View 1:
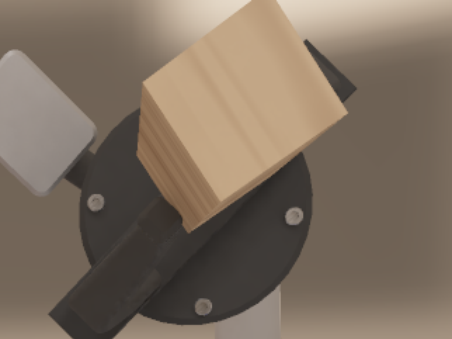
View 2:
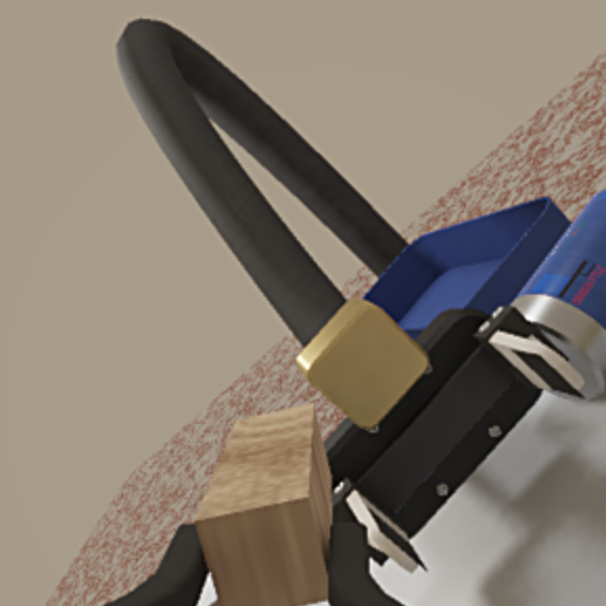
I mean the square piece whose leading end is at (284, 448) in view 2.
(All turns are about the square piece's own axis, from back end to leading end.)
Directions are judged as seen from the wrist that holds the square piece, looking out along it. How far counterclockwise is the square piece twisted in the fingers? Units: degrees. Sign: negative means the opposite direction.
12
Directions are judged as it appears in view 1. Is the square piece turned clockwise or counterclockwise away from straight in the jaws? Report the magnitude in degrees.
12 deg clockwise
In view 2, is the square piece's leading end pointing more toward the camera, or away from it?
away
